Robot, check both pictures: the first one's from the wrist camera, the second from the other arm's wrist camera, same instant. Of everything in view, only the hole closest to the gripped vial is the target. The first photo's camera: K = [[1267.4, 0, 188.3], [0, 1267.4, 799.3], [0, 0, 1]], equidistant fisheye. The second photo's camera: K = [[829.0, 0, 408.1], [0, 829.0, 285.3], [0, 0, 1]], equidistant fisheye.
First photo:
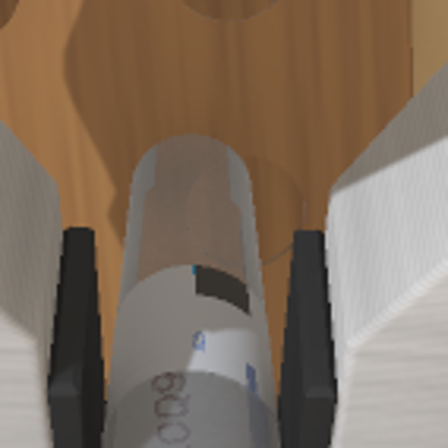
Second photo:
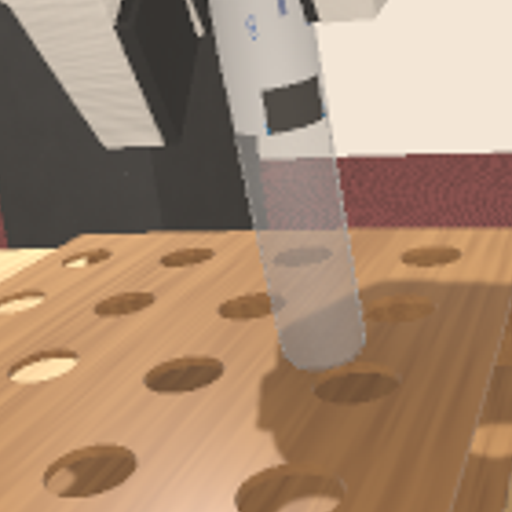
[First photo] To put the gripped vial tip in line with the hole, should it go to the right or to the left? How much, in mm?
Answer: right, 6 mm
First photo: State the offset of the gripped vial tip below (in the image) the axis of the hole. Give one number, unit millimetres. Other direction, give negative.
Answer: -4
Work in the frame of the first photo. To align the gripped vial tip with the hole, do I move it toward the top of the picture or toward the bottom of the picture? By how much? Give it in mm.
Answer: down, 4 mm
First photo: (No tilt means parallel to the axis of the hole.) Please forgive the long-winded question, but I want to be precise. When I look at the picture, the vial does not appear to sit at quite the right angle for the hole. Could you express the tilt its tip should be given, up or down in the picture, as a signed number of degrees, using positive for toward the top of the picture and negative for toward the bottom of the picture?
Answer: -9°
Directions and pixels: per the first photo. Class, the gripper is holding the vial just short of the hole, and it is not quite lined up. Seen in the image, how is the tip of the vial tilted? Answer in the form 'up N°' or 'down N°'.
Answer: up 9°
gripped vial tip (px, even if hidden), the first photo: (191, 185)
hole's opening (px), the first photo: (245, 212)
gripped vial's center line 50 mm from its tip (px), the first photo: (191, 406)
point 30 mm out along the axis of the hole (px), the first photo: (256, 280)
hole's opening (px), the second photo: (355, 382)
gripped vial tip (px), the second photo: (324, 348)
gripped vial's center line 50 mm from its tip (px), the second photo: (264, 28)
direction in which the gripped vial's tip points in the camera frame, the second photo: [0.12, 0.87, 0.48]
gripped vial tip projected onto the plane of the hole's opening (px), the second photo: (327, 368)
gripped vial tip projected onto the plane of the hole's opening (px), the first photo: (191, 180)
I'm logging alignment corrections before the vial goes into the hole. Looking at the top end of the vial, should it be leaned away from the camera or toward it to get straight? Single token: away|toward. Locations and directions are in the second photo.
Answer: away
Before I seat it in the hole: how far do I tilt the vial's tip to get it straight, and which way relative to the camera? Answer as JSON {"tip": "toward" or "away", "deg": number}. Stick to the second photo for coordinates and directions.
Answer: {"tip": "toward", "deg": 8}
